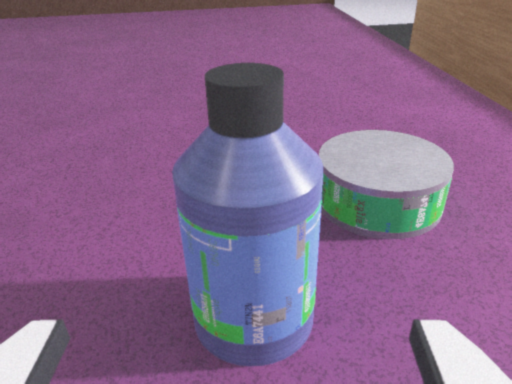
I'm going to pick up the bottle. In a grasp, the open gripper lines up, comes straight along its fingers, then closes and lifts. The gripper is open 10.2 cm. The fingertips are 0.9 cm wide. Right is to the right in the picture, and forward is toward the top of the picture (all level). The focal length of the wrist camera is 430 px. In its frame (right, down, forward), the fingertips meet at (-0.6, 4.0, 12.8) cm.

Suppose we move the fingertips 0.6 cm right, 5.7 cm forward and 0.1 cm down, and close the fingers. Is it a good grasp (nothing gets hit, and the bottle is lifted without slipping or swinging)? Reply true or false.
true

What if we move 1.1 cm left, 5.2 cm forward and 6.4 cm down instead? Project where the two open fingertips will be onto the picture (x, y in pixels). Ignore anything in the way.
(119, 331) and (331, 331)

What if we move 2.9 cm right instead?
(162, 326) and (509, 326)

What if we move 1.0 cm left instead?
(34, 328) and (376, 328)

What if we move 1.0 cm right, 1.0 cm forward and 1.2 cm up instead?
(101, 276) and (440, 274)

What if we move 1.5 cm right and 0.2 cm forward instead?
(119, 321) and (458, 321)

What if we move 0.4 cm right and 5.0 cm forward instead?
(123, 228) and (381, 226)

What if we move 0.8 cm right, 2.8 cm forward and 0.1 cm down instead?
(119, 265) and (408, 264)
